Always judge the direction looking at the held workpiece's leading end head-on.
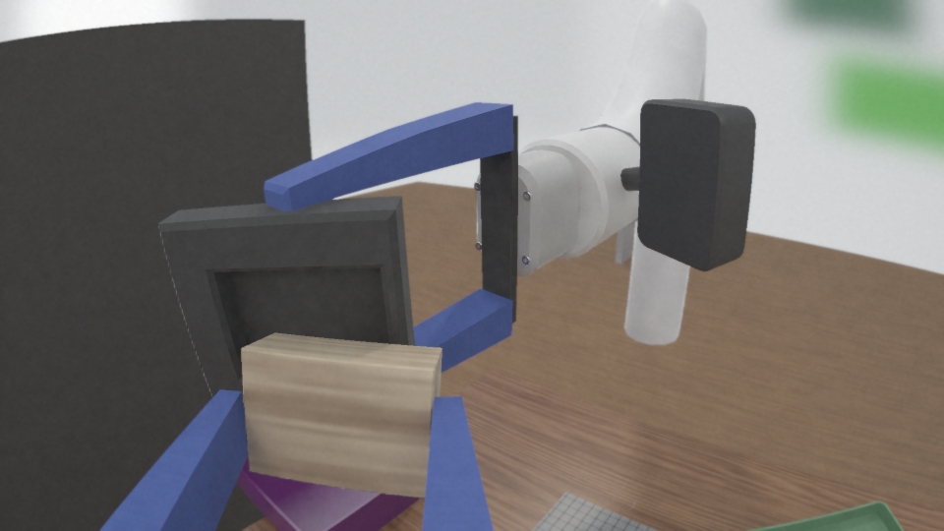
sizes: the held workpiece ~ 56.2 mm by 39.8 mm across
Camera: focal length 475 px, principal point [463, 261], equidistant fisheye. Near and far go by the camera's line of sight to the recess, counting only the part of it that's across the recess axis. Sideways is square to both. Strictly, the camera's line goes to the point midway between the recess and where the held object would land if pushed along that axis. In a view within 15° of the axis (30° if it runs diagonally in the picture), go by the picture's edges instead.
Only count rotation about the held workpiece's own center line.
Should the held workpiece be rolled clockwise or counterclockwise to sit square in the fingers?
clockwise
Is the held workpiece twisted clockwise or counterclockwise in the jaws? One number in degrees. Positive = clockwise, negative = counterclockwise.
-5
